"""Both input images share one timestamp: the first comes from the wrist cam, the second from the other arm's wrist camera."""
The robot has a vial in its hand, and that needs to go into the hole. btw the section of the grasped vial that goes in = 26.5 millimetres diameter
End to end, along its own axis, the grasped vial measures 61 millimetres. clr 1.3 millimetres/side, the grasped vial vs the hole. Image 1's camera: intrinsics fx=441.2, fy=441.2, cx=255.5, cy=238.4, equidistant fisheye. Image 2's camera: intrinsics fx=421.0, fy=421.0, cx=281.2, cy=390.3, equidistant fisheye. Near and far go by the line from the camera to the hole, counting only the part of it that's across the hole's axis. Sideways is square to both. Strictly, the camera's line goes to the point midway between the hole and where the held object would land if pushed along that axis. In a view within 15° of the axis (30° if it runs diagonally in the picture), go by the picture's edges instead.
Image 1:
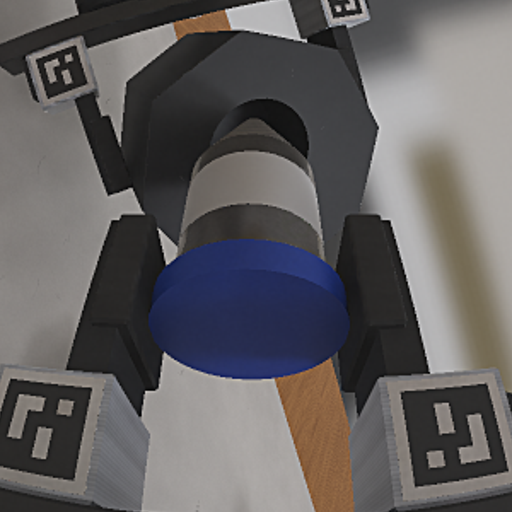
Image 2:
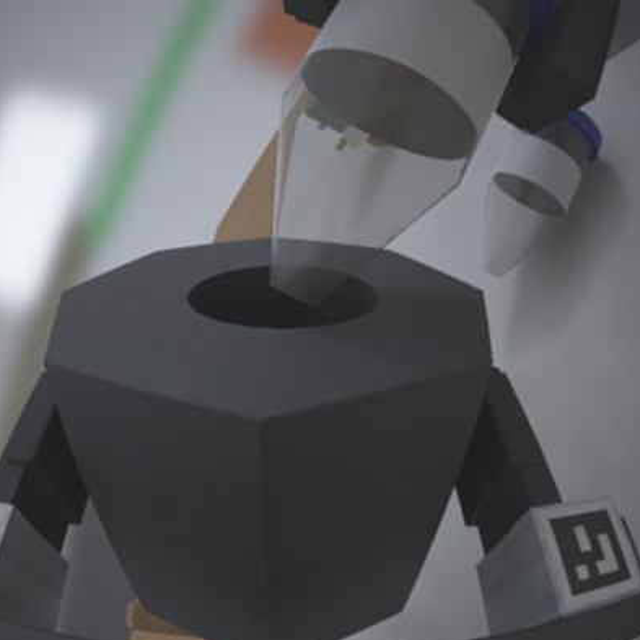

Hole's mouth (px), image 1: [261, 151]
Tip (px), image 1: [254, 129]
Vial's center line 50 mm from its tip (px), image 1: [250, 281]
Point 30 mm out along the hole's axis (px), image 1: [317, 186]
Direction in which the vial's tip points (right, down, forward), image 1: [0.01, -0.71, 0.70]
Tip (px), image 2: [292, 295]
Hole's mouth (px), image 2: [283, 290]
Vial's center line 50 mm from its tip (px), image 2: [437, 15]
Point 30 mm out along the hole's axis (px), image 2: [283, 88]
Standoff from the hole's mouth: 2 mm
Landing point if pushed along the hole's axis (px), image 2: [292, 307]
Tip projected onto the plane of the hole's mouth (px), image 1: [251, 127]
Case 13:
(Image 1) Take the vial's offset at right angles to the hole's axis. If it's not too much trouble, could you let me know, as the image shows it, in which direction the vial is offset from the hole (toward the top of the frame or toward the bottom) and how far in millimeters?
Toward the top of the frame, 4 mm
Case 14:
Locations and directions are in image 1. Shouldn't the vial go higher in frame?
No
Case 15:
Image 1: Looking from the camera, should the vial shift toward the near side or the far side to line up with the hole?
Far side
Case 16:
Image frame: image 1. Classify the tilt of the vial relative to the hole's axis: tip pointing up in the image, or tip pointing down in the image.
Up
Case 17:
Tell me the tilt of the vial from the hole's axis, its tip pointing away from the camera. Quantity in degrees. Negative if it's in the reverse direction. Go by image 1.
9
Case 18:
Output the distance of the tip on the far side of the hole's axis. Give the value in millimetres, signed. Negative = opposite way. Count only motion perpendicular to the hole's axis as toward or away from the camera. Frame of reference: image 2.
-7
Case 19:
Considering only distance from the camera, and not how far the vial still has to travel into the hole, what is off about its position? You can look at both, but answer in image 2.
It is too close to the camera
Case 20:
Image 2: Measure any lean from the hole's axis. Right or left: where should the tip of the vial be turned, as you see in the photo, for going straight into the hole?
right
